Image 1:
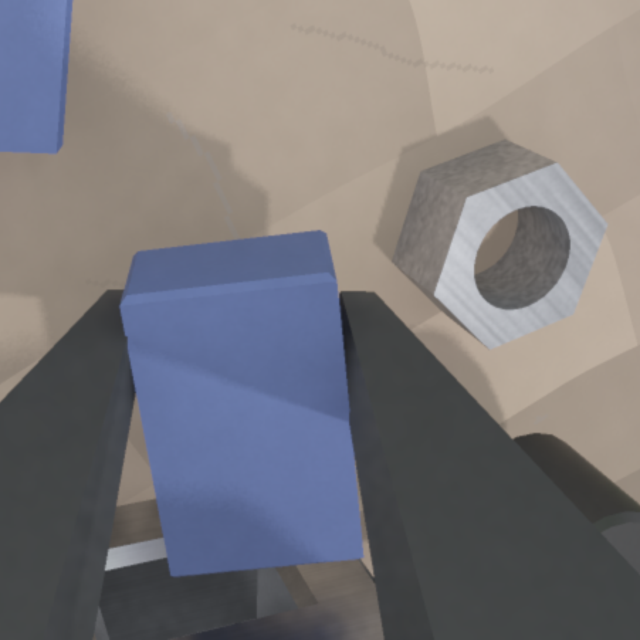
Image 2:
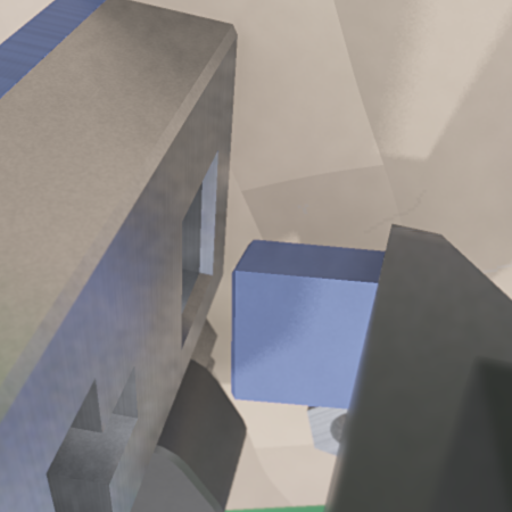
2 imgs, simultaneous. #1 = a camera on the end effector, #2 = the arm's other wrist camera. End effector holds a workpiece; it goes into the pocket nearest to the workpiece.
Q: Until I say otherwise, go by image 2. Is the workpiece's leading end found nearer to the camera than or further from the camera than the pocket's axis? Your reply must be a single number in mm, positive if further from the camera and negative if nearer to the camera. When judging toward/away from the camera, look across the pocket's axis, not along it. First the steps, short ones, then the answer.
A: Image 2: tip at (239,317), pocket at (199,252)
Image 1: tip at (266,534), pocket at (191,579)
Let g be the gap along the axis, d the offset away from image 2's camera, and s the offset downward in image 2
s ≈ 9.8 mm
In image 2 it looks 9.1 mm out along the axis: 0.98 g + 0.19 d - 0.01 s = 9.1
In image 1 it looks 10.1 mm across the axis (right is positive): 0.49 d + 0.87 s = 10.1
Solving: g = 8.8 mm, d = 3.2 mm
So: +3.2
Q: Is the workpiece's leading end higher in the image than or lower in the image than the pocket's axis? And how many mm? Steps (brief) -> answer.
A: Tip at (239,317), pocket at (199,252)
Gap along the axis ≈ 8.8 mm
Pushed straight in, it lands at (190,307)
Its miss has a component of 56.1 px toward the bottom of the picture
Scale that way ≈ 5.7 px/mm
Offset = 56.1 / 5.7 = 9.8 mm
So: 9.8 mm lower
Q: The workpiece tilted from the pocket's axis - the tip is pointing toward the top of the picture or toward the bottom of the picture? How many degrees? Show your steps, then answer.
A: Tip at (239,317)
20 mm back along its center line: (351,327)
If it were straight, that would be at (349,339)
The difference has a component of 12.7 px toward the top of the picture
At about 5.58 px/mm, that's 12.7 / 5.58 = 2.3 mm
Its tail end leans asin(2.3 / 20) = 7° that way, so its tip points toward the bottom of the picture
So: 7 degrees down
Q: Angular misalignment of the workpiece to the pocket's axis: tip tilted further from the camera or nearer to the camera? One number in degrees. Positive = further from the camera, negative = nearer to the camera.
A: +4
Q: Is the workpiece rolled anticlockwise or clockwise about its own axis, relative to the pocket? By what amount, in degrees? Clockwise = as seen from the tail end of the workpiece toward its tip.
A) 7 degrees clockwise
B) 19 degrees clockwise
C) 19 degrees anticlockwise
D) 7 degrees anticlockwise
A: B
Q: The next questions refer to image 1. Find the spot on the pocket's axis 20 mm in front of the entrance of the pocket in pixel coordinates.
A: (189,456)
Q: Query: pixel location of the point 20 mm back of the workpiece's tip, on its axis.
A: (248,405)
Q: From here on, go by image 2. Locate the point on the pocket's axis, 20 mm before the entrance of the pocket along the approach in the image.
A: (312,275)
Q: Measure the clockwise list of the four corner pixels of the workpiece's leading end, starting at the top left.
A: (248,244), (246,354), (231,392), (231,273)
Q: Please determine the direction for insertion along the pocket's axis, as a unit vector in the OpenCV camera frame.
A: [-0.98, -0.20, -0.08]
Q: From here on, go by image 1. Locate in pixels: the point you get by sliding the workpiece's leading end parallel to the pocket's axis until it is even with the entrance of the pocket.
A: (265,587)
